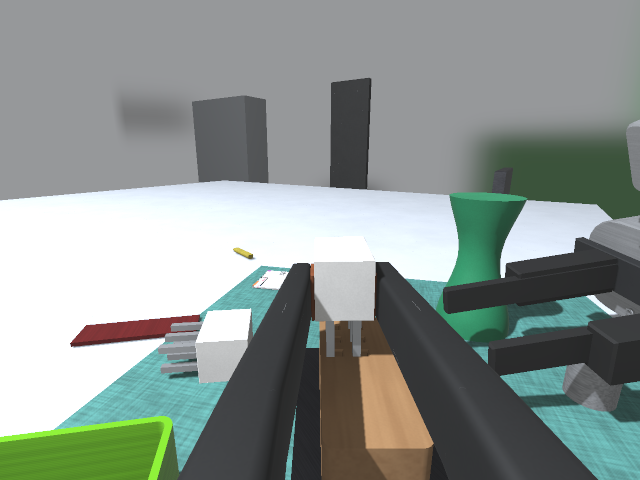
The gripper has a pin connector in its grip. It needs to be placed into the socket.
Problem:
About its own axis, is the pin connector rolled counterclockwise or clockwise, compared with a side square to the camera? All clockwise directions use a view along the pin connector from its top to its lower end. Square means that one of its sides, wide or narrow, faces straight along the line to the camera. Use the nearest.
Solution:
Counterclockwise
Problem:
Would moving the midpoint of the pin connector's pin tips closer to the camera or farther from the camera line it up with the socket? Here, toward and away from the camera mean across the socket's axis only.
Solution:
Farther
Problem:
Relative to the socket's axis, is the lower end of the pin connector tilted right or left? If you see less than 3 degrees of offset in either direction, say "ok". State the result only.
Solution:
ok
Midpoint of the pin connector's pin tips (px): (341, 339)
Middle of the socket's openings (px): (347, 339)
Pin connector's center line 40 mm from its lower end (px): (341, 264)
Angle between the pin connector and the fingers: 90 degrees
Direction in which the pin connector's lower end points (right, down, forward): [0.02, 0.96, 0.28]
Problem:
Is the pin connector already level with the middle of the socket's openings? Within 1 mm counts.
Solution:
Yes
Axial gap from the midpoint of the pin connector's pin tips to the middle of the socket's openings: 0.6 mm
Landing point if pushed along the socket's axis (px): (341, 341)
